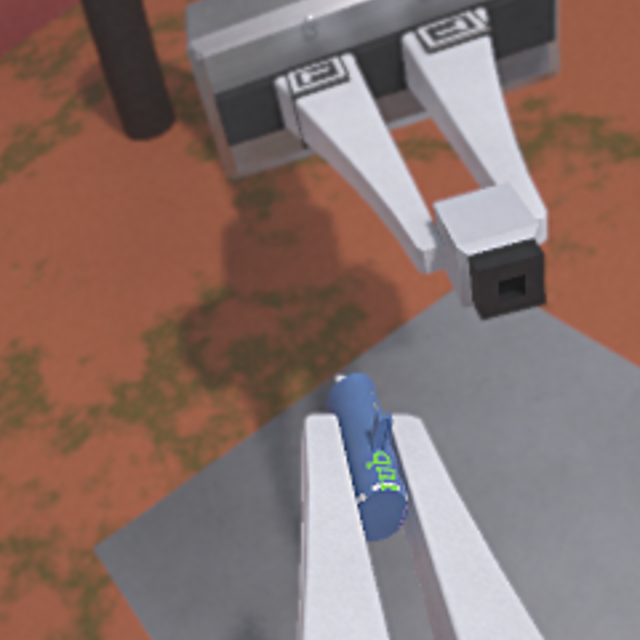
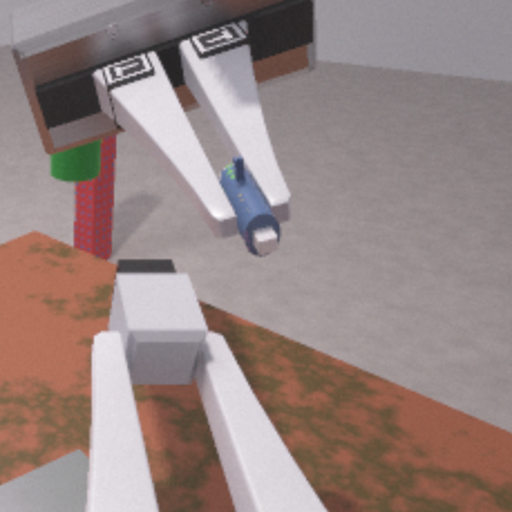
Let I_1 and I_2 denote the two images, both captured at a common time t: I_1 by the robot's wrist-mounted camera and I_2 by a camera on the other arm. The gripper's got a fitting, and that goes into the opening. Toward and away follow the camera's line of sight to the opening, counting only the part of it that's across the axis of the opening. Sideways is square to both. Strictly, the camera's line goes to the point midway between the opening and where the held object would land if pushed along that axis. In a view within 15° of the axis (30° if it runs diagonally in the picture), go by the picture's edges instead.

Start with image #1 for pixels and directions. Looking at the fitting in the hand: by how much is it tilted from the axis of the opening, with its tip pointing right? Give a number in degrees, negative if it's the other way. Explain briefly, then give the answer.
Tip at (346, 384)
30 mm back along its center line: (380, 516)
If it were straight, that would be at (380, 516)
The difference has a component of 0.0 px right
At about 6.8 px/mm, that's 0.0 / 6.8 = 0.0 mm
Its back end leans asin(0.0 / 30) = 0° that way
Answer: 0
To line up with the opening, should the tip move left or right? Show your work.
Tip at (346, 384), opening at (512, 288)
Gap along the axis ≈ 13.9 mm
Pushed straight in, it lands at (334, 337)
Its miss has a component of 182.4 px left
Scale that way ≈ 5.66 px/mm
Offset = 182.4 / 5.66 = 32.2 mm
Answer: Right
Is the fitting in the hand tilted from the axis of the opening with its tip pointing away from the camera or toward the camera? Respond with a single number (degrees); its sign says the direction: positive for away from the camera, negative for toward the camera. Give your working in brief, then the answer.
Tip at (346, 384)
30 mm back along its center line: (380, 516)
If it were straight, that would be at (380, 516)
The difference has a component of 0.0 px toward the camera
At about 4.39 px/mm, that's 0.0 / 4.39 = 0.0 mm
Its back end leans asin(0.0 / 30) = 0° that way
Answer: 0
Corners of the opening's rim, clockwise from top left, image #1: (498, 281), (524, 274), (525, 295), (499, 301)
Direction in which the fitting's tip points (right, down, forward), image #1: [0.01, -0.66, 0.75]
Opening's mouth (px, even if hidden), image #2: (141, 280)
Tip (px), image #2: (268, 246)
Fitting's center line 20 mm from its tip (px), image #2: (244, 202)
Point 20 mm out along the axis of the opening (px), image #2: (127, 229)
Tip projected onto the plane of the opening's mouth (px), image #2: (288, 283)
